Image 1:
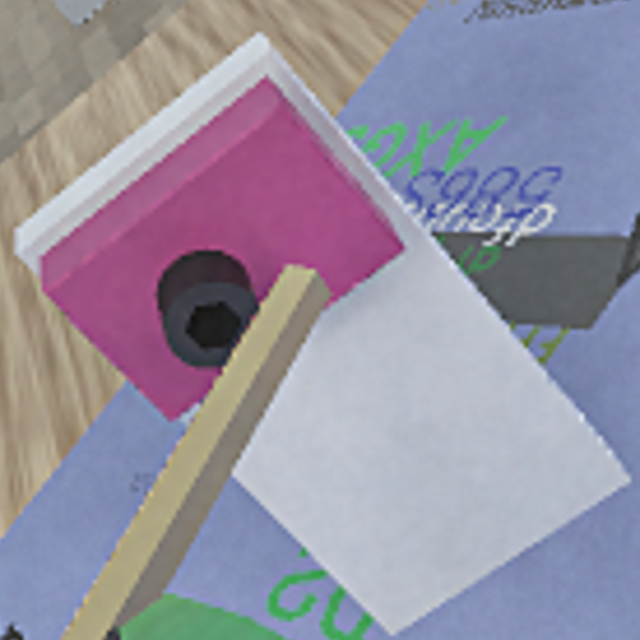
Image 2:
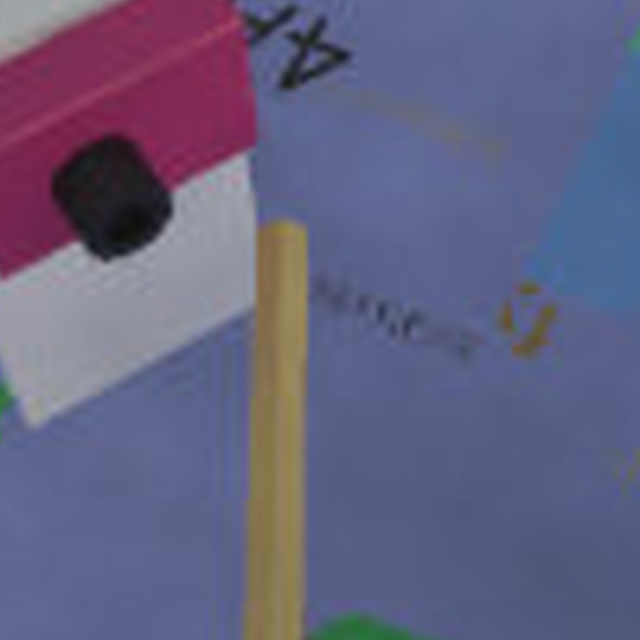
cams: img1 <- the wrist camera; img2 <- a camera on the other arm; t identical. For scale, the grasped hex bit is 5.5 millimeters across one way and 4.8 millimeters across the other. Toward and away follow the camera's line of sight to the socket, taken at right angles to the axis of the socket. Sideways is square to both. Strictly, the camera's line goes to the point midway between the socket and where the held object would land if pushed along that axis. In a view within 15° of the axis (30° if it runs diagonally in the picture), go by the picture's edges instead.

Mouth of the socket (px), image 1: (213, 326)
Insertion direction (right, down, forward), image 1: [-0.01, -0.46, 0.89]

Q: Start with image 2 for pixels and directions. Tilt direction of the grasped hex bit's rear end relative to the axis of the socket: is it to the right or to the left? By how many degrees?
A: 29° left

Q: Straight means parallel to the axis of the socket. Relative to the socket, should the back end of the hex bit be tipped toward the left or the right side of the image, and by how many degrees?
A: Toward the right side, 29 degrees
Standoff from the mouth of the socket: 11 mm
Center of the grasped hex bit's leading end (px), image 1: (304, 286)
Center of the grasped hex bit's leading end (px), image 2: (283, 234)
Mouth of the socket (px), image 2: (129, 225)
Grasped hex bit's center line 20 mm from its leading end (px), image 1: (221, 428)
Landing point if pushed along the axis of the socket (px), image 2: (226, 154)
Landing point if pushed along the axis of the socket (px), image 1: (284, 236)
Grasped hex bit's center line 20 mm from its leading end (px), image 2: (278, 407)

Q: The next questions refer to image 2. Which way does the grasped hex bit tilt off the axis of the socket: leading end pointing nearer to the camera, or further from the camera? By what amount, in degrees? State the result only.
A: 16° further

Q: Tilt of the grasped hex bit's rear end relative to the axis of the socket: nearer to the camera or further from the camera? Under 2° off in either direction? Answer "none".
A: Nearer
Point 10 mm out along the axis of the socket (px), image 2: (179, 299)

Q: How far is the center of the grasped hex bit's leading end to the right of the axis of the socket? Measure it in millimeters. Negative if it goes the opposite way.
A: +12

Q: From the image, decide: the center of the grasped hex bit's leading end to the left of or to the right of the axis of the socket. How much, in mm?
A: 12 mm right

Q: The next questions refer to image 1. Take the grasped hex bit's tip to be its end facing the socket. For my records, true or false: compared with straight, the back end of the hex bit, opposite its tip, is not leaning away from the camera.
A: False

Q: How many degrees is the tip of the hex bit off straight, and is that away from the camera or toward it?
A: 4°, toward the camera

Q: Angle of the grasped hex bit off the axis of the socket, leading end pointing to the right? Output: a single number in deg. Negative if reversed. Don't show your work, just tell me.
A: +32

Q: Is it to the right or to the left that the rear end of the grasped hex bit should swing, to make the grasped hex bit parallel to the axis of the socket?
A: Right
